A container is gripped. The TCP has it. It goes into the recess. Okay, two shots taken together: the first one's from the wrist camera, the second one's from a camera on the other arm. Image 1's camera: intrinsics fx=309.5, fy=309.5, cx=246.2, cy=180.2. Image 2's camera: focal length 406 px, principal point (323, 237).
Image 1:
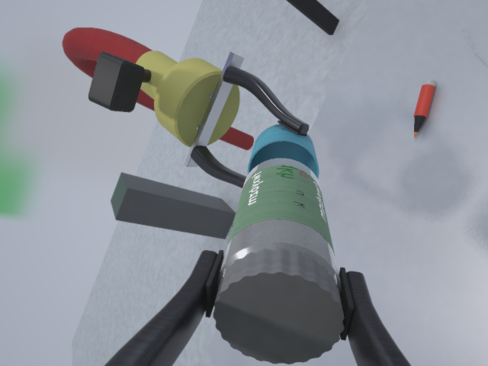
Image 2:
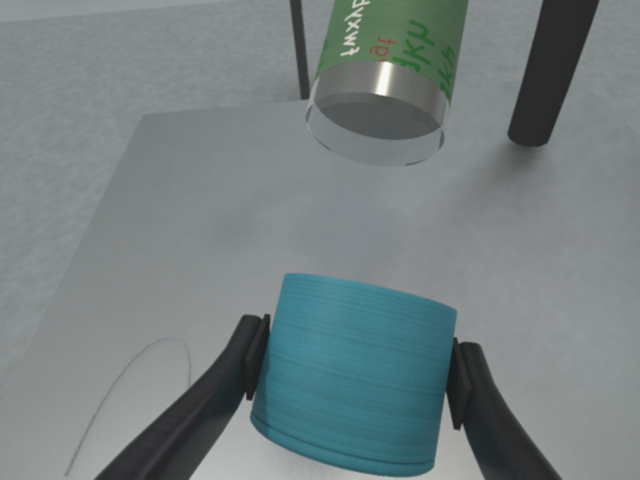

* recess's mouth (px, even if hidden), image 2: (368, 294)
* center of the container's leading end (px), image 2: (371, 138)
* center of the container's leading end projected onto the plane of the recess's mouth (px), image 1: (282, 160)
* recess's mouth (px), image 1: (282, 173)
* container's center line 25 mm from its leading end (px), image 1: (280, 213)

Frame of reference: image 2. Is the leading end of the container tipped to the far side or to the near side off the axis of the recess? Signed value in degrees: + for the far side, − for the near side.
0
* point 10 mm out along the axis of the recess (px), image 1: (282, 178)
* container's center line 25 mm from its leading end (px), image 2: (385, 76)
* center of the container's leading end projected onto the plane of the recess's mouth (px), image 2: (339, 286)
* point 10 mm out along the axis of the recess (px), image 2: (373, 265)

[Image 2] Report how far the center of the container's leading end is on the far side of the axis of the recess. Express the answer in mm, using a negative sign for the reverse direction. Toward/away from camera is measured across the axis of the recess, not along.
-5.4
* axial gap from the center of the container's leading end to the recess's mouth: 53.1 mm
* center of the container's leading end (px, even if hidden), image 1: (281, 192)

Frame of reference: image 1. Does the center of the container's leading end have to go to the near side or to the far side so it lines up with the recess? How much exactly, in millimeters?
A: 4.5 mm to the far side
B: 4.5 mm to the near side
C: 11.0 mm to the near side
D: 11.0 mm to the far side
D

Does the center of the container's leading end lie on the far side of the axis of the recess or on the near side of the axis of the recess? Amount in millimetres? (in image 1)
11.0 mm to the near side
